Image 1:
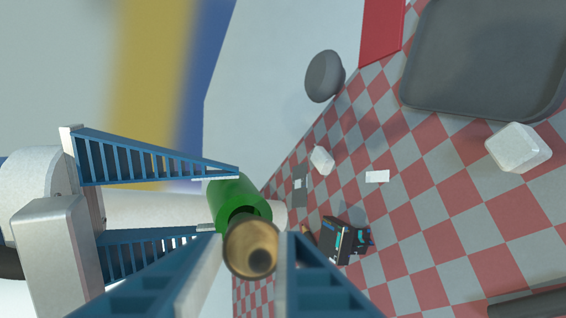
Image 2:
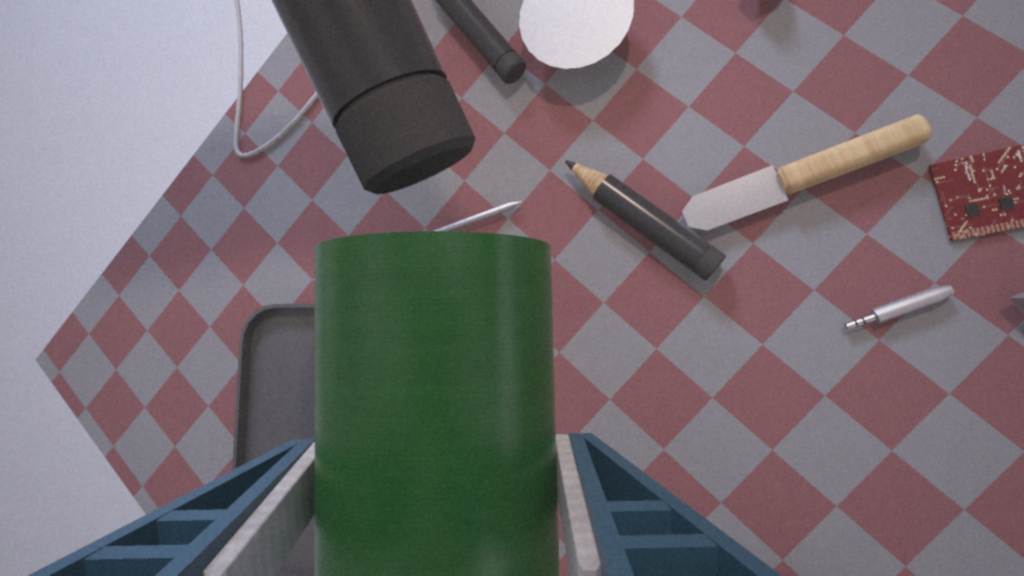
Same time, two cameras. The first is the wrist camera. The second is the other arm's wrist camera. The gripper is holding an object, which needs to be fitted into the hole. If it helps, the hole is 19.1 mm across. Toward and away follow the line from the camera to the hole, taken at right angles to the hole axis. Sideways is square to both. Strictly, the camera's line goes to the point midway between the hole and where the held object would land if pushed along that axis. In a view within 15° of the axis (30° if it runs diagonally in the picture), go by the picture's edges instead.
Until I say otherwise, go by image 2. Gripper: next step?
Swing the object's rear end 25.0° to the right and 5.2° further from the camera, pivoting on its leading end. Move the object 1.6 mm to the right and 2.5 mm further from the camera. Then slide it straight in.
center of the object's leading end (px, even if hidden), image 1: (244, 228)
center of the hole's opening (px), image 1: (244, 221)
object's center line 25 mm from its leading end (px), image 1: (246, 232)
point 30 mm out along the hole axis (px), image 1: (259, 249)
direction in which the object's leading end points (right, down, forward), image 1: [-0.16, 0.16, 0.97]
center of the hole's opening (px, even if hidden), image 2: (436, 250)
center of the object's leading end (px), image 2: (423, 170)
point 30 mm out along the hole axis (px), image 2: (433, 45)
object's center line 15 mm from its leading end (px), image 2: (374, 69)
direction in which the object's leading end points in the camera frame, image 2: [0.42, 0.90, 0.09]
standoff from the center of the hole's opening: 10.7 mm
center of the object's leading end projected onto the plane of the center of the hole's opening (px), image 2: (424, 247)
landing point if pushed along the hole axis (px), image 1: (239, 220)
